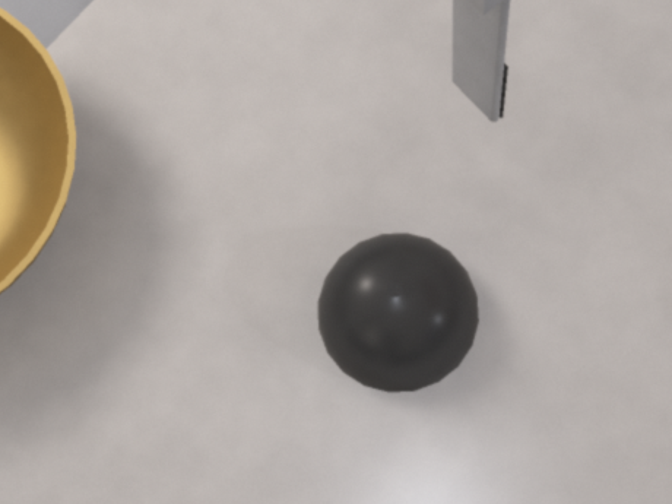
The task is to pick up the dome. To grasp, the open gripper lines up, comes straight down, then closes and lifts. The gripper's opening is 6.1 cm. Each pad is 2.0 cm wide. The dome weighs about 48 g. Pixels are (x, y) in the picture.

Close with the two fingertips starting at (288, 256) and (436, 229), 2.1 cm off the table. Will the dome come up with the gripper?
No.
